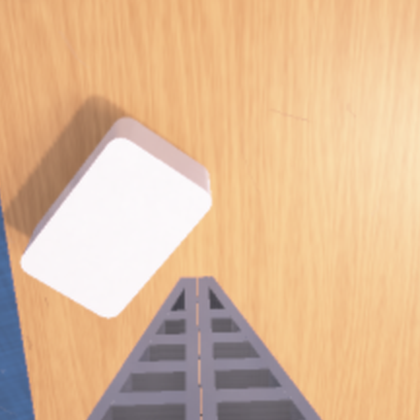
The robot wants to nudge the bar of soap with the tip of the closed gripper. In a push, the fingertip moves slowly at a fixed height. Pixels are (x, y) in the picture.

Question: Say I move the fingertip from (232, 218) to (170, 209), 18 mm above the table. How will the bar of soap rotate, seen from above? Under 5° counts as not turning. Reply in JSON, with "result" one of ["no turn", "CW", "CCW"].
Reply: {"result": "CCW"}
